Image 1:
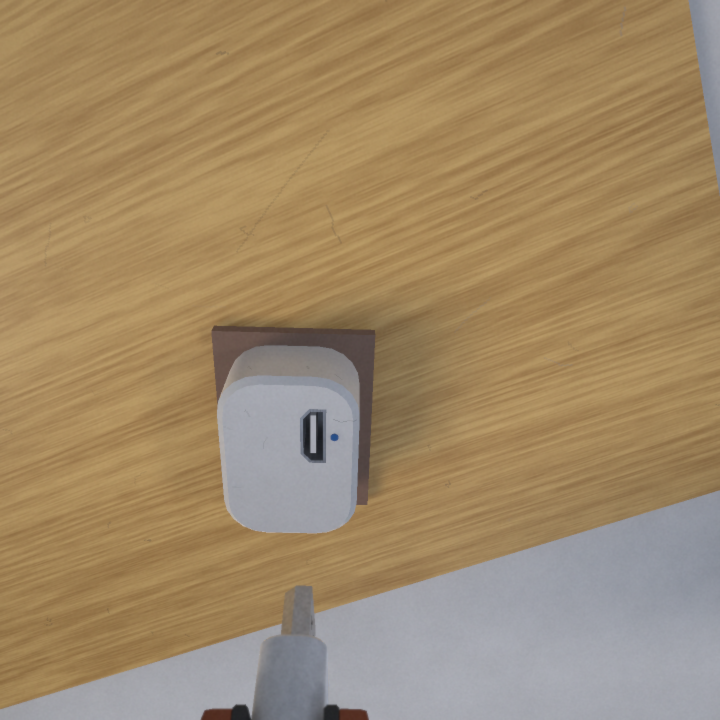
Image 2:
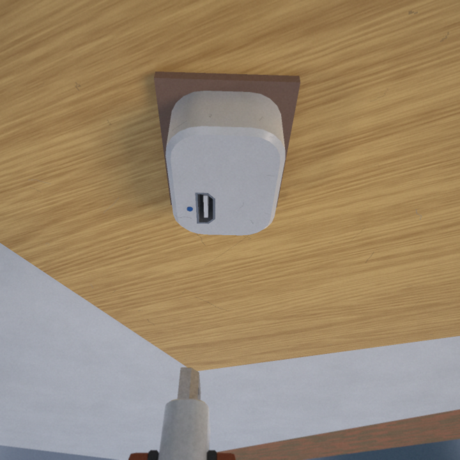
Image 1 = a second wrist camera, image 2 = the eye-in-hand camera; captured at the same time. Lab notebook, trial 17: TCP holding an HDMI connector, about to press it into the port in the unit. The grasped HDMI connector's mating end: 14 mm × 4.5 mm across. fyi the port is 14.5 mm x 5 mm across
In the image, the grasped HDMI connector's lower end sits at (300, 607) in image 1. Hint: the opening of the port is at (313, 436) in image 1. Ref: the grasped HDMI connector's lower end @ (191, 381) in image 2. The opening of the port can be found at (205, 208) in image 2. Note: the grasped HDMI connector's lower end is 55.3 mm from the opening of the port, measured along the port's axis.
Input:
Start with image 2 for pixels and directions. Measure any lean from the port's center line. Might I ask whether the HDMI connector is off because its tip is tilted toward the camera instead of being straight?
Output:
No
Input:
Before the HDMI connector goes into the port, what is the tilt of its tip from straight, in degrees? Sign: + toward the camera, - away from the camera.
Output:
-13°
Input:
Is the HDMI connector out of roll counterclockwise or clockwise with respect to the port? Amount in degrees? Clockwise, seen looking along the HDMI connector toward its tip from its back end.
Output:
Counterclockwise, 1°
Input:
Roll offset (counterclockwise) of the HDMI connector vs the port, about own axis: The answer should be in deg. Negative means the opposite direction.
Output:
1
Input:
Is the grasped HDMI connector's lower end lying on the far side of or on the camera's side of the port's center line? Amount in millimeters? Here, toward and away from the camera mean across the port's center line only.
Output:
Far side, 3.4 mm
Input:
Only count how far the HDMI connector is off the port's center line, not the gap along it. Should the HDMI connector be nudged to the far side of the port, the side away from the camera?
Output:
No
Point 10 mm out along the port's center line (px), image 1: (310, 460)
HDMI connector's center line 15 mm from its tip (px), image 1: (293, 702)
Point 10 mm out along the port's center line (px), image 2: (204, 232)
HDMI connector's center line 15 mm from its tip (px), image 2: (186, 443)
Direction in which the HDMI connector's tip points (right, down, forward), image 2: [0.00, -0.64, 0.77]
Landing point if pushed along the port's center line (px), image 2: (201, 215)
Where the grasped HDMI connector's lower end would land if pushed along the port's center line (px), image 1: (318, 425)
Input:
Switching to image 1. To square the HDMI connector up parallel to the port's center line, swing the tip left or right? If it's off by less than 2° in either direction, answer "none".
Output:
none
